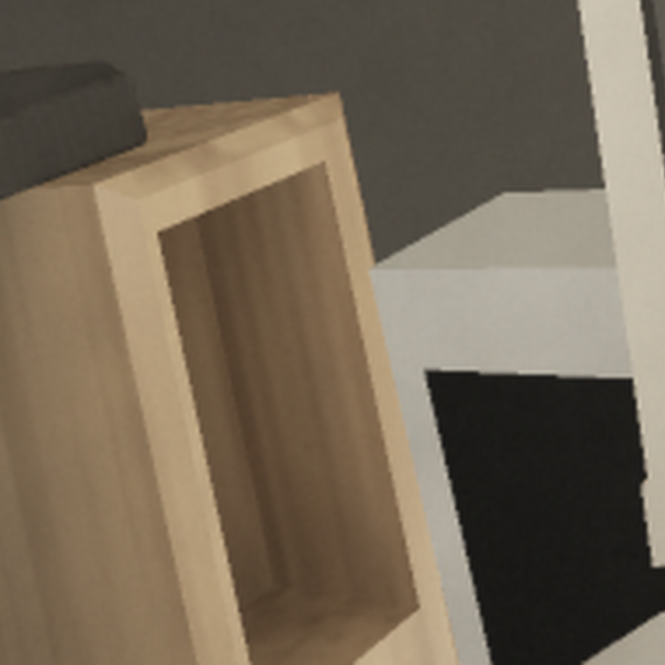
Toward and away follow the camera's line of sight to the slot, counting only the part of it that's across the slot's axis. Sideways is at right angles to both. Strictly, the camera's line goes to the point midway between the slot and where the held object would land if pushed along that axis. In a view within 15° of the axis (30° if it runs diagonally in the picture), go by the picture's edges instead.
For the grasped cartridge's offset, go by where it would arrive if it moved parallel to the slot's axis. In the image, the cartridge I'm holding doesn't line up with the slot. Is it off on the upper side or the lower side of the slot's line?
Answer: lower

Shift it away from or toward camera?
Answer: Away

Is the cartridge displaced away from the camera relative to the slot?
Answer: No
